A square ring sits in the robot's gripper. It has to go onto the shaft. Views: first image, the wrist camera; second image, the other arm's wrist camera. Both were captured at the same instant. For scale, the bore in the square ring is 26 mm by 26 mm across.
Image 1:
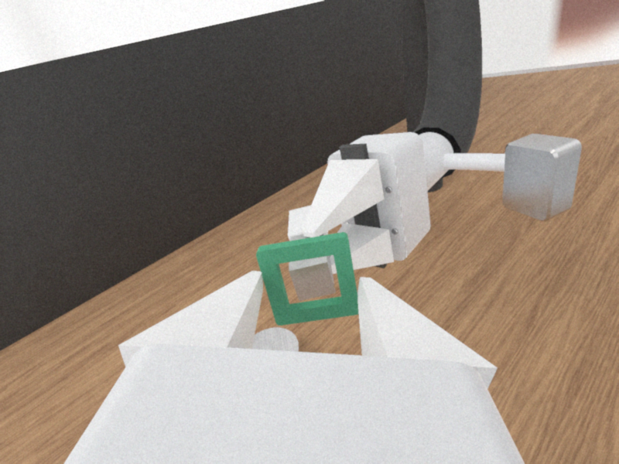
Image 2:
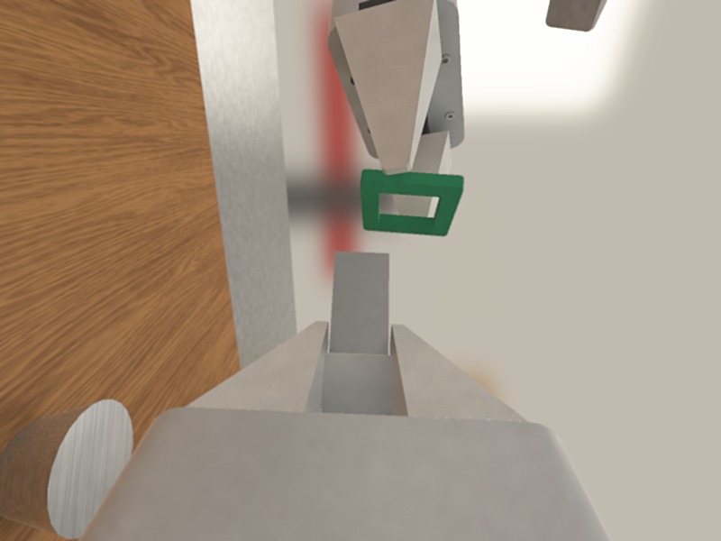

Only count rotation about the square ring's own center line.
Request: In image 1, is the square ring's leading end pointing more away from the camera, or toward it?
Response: away

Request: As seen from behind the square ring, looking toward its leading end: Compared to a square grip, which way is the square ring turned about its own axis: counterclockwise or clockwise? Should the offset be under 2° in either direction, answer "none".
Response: counterclockwise

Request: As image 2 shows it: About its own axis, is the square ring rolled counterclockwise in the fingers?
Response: no
